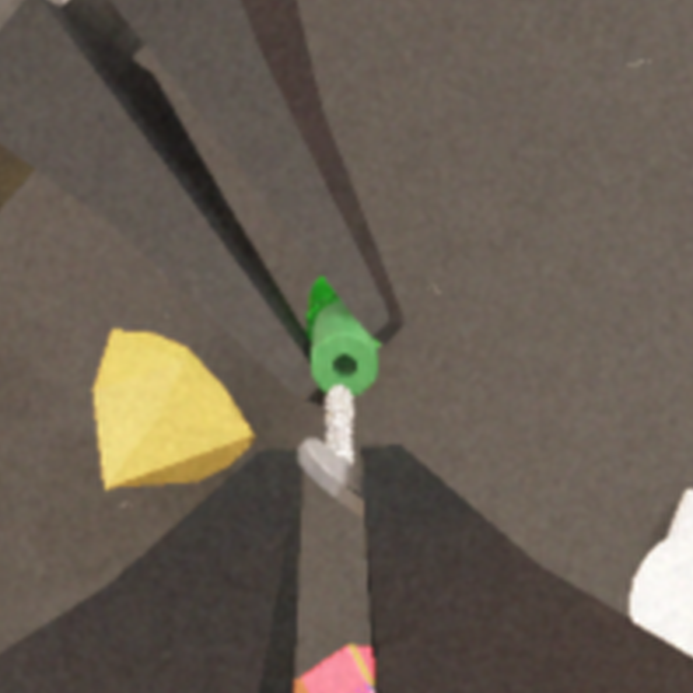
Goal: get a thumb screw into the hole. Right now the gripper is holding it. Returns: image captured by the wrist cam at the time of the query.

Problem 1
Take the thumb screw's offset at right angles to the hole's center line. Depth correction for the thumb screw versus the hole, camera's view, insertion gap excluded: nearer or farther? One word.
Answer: nearer
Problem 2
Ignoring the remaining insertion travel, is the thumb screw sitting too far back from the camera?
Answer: Yes.
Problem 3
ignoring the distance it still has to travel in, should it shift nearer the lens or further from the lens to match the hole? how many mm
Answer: nearer the lens, 5 mm
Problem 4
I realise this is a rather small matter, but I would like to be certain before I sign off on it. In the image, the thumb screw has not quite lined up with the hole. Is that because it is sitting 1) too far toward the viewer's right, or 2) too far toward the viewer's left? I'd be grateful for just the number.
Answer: 2
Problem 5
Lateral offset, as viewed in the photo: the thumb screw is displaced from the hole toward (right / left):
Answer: Left
